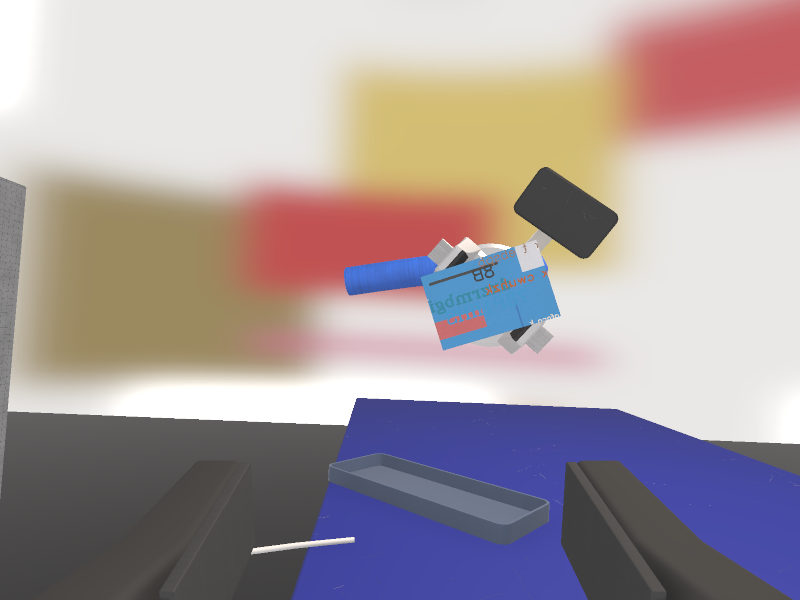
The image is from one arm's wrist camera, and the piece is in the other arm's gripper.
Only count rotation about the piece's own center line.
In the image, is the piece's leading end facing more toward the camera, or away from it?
Toward
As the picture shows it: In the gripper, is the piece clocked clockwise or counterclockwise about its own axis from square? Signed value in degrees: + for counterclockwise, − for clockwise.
-31
